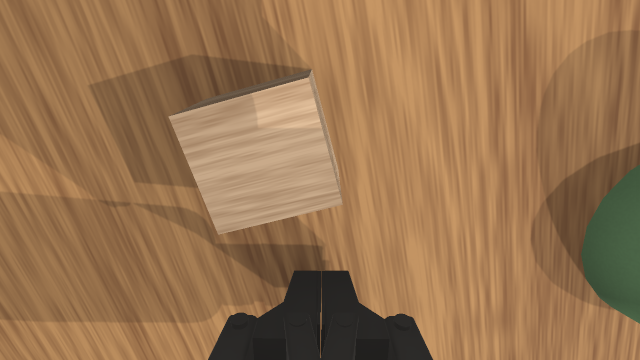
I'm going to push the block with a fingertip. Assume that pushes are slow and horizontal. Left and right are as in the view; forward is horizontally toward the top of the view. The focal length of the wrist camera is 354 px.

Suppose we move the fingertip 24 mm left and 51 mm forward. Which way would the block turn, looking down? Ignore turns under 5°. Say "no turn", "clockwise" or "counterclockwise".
clockwise

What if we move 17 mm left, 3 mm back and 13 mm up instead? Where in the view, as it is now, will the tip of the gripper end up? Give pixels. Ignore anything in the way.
[264, 329]
